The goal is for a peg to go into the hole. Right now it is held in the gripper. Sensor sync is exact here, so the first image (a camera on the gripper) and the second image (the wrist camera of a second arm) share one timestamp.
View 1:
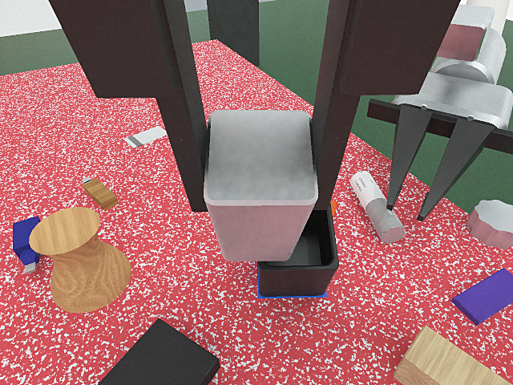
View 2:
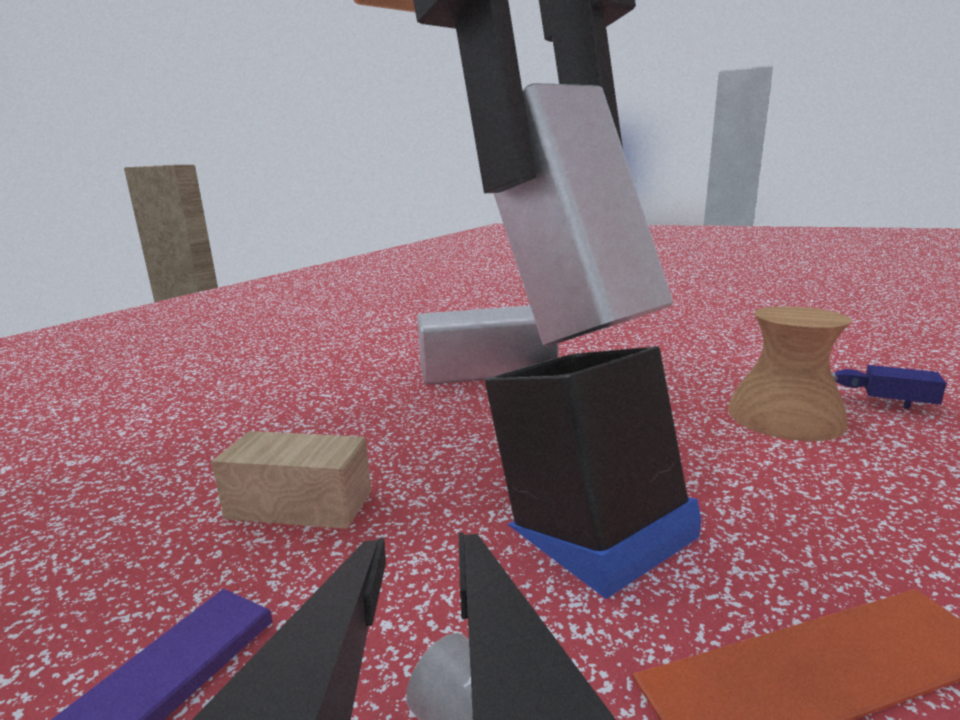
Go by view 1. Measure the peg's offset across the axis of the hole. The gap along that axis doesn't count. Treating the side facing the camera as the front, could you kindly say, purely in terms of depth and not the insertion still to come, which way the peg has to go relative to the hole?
Toward the back
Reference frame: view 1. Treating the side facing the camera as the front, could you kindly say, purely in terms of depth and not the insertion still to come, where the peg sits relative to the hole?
In front of it
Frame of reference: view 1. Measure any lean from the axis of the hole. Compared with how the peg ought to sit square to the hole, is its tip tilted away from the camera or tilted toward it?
Away from the camera
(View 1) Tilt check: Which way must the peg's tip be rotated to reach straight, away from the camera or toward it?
The tip must be rotated 8° toward the camera.
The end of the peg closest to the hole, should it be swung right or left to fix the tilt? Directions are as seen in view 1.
It should be swung right.
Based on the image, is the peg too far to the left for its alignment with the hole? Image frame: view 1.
Yes
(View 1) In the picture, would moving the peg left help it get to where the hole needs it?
No
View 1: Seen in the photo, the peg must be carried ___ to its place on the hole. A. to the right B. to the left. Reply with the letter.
A
